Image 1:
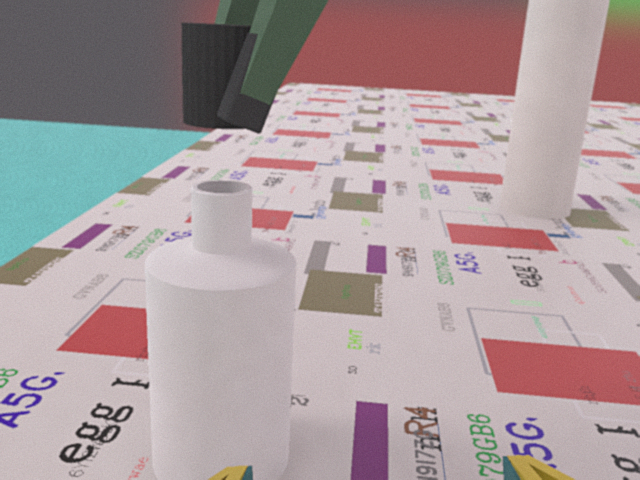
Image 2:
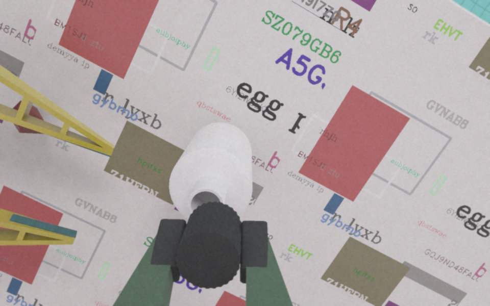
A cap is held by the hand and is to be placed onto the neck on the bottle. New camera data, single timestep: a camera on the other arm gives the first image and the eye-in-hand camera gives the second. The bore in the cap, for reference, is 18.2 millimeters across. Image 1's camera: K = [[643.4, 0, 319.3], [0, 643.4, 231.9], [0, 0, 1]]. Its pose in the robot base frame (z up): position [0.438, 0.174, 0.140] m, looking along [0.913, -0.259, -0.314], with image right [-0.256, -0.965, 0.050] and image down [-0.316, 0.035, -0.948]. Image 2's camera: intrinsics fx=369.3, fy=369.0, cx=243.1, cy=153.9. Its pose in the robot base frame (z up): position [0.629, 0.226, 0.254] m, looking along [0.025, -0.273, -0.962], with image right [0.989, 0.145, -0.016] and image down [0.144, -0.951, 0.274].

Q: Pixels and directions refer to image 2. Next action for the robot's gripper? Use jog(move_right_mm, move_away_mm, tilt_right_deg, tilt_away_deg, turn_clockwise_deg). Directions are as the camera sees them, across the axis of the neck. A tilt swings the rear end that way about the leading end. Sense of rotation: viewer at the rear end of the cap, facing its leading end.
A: jog(-6.1, -0.8, 0, 0, 0)
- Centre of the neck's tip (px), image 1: (222, 186)
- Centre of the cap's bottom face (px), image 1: (224, 122)
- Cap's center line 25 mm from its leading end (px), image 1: (224, 32)
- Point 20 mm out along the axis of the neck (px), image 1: (222, 117)
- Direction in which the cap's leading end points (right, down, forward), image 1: [-0.05, 0.95, 0.31]
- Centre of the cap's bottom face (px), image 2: (214, 226)
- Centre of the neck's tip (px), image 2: (205, 205)
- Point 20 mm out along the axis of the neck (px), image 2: (200, 224)
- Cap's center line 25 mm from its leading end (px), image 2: (208, 258)
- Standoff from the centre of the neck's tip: 18 mm
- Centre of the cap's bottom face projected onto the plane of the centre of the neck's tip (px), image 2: (218, 209)
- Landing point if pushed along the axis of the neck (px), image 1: (224, 181)
